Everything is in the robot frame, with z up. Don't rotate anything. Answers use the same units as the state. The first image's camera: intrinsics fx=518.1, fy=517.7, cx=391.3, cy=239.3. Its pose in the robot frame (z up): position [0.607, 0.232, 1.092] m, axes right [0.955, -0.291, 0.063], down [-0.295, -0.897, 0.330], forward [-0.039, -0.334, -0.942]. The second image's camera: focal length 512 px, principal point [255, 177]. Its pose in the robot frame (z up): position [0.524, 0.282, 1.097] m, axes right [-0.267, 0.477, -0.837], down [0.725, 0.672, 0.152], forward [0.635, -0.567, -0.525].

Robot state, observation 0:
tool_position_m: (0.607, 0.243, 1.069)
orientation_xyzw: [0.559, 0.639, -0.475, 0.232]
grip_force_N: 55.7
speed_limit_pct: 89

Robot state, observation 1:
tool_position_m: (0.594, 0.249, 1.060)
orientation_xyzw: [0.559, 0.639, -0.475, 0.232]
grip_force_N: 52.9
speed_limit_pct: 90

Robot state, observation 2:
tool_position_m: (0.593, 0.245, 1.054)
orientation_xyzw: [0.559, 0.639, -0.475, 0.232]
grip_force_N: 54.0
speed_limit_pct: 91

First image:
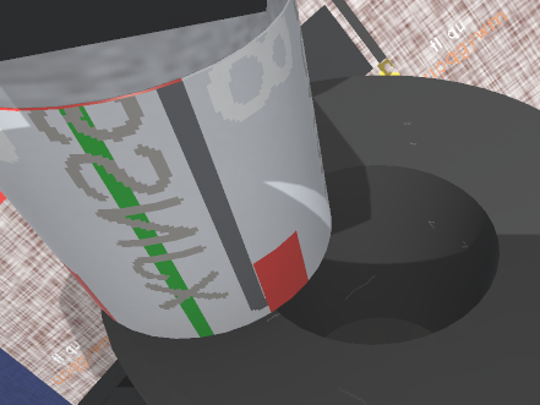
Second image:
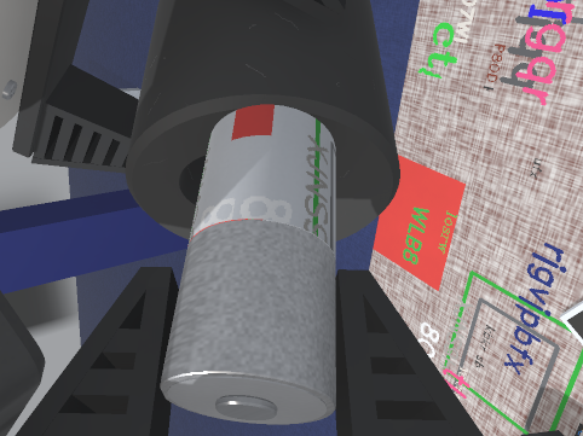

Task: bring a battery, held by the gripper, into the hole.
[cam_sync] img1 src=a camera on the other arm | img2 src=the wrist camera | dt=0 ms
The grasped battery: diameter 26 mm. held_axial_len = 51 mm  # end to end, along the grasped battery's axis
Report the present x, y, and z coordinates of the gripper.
(0.593, 0.245, 1.054)

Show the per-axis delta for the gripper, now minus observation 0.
(-0.014, 0.002, -0.015)
